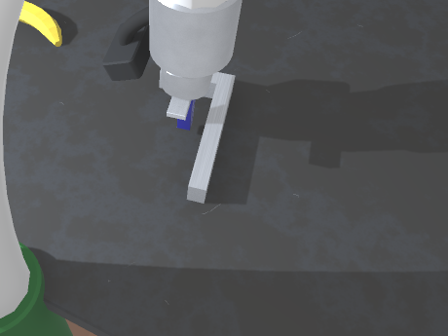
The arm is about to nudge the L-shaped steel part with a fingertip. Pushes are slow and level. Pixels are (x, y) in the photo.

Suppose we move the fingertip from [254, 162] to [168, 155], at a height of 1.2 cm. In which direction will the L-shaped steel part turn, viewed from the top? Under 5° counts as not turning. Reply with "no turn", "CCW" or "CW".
CW
